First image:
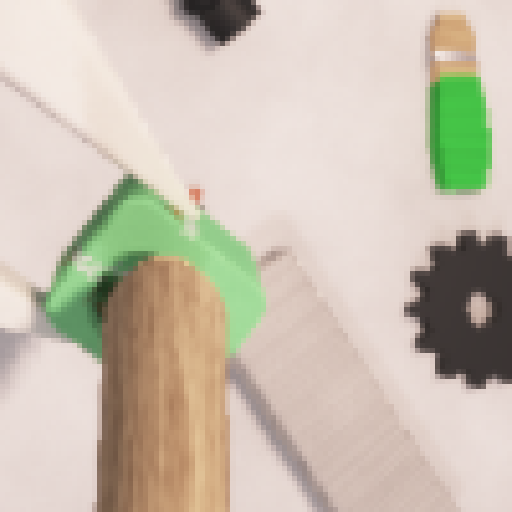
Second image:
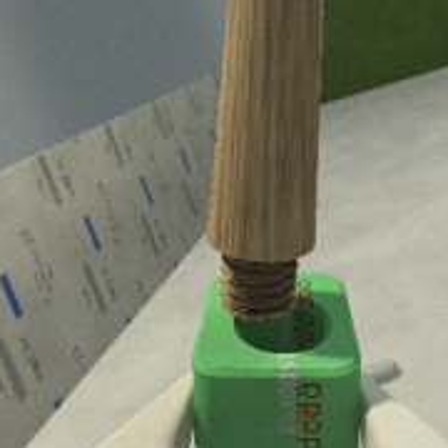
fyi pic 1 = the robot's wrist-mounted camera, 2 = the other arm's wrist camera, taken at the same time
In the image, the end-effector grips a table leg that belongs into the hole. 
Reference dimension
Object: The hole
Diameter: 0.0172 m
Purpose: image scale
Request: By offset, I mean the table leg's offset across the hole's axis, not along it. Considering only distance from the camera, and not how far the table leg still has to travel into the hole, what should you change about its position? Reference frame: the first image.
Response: Move it farther from the camera
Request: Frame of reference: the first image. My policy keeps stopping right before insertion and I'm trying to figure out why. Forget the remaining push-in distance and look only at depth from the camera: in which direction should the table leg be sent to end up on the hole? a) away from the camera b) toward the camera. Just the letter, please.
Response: a
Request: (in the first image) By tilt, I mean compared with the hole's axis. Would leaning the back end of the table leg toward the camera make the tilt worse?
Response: No
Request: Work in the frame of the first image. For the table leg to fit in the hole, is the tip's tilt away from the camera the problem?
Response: No
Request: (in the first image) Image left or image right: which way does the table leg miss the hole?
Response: Image right
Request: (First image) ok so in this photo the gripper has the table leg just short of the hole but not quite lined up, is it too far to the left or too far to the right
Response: too far to the right
